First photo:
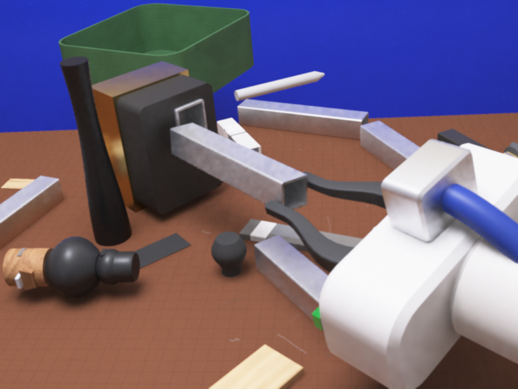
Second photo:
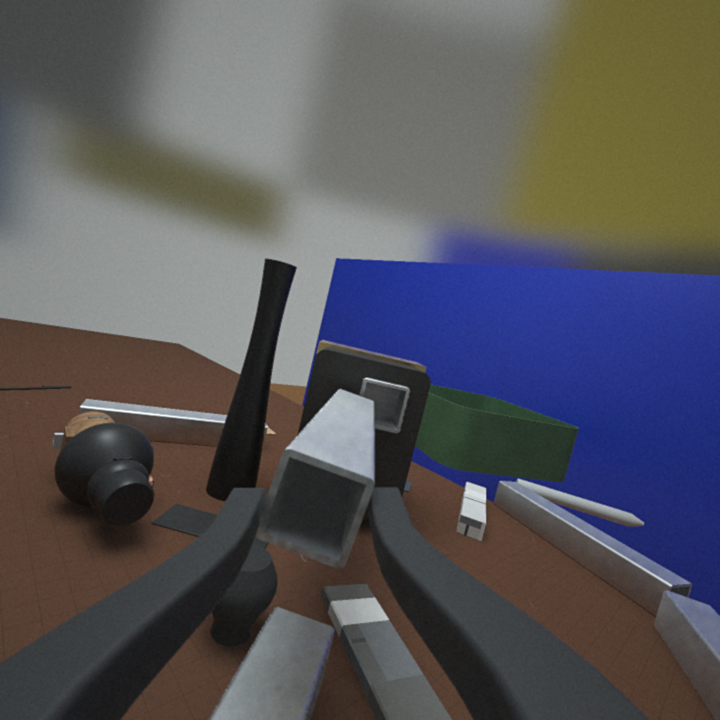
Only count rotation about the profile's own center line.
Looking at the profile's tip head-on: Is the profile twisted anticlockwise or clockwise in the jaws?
anticlockwise
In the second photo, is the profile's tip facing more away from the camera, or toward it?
away
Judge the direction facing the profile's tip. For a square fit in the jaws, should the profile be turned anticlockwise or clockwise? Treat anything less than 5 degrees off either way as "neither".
clockwise
